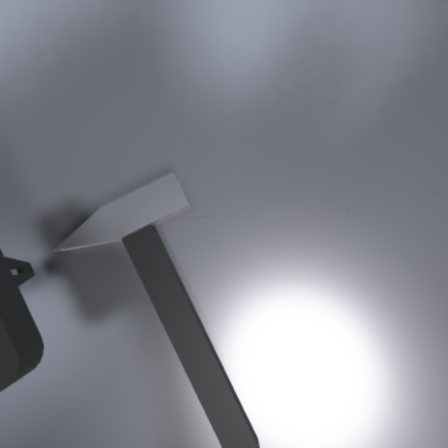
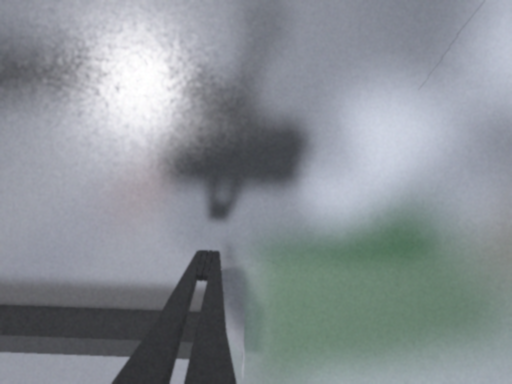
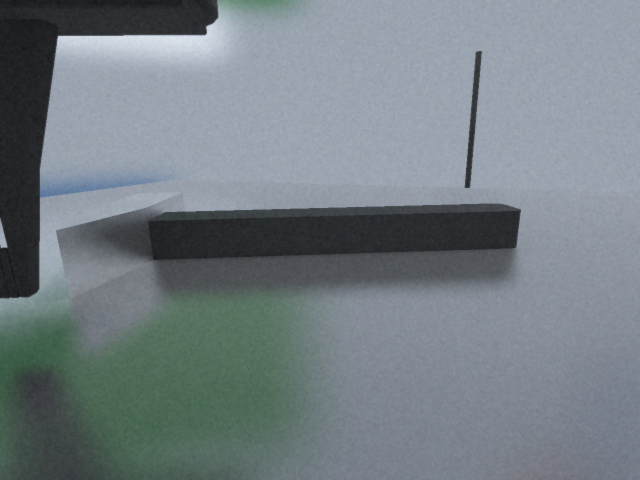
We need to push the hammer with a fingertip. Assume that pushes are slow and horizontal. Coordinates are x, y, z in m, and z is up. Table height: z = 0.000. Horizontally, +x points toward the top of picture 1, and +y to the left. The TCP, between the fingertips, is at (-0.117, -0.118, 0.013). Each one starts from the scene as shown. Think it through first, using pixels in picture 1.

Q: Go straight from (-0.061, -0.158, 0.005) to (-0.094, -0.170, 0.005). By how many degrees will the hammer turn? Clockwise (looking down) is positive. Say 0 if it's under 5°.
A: Center of mass: (140, 228)
Path: (87, 200) to (101, 240)
Looking along the push, its line passes 0.034 m right of the center of mass.
Pushing on the right turns it counterclockwise.
Answer: -23

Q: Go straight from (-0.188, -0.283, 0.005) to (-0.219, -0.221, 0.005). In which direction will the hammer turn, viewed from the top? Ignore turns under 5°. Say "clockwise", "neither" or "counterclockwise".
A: Center of mass: (140, 228)
Path: (242, 360) to (164, 399)
Looking along the push, its line passes 0.129 m left of the center of mass.
Pushing on the left turns it clockwise.
Answer: clockwise
